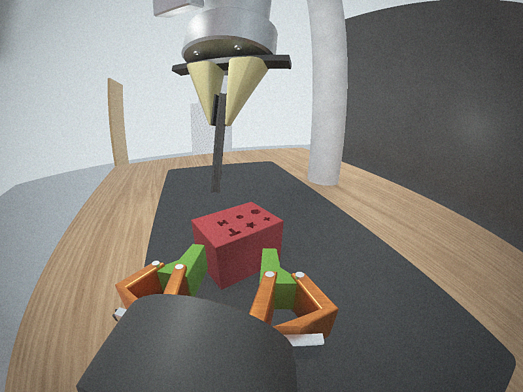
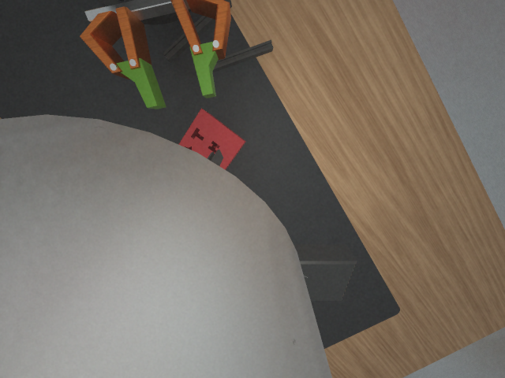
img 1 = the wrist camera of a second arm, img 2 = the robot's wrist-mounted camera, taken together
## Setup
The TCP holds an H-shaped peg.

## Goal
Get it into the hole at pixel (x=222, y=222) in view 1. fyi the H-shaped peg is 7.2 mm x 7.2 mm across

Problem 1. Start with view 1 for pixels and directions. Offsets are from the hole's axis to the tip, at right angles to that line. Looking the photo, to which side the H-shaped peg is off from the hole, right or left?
Left
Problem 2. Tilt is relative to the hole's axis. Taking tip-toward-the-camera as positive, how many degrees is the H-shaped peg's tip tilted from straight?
11 degrees
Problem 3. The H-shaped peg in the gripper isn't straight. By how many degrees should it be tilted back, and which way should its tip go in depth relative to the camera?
11°, tip away from the camera
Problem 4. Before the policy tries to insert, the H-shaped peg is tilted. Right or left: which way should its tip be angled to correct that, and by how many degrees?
Right, 7 degrees
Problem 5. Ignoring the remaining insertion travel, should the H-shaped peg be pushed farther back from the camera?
No.
